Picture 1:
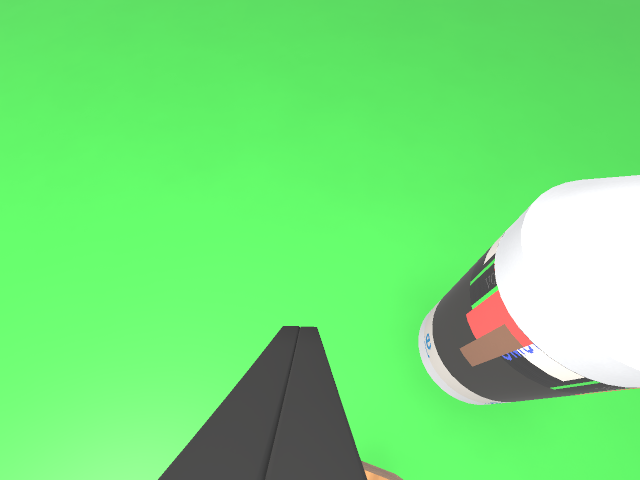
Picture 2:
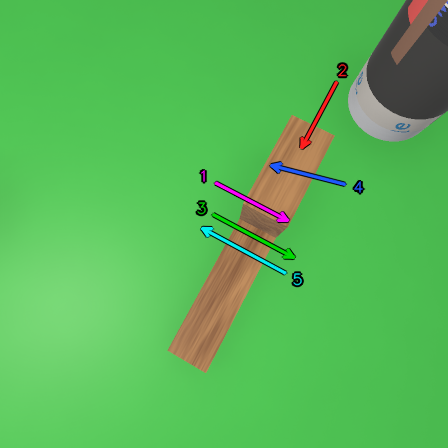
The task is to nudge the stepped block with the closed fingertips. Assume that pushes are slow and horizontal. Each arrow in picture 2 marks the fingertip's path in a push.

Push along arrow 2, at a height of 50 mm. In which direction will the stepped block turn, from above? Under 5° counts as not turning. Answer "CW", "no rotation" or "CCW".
no rotation
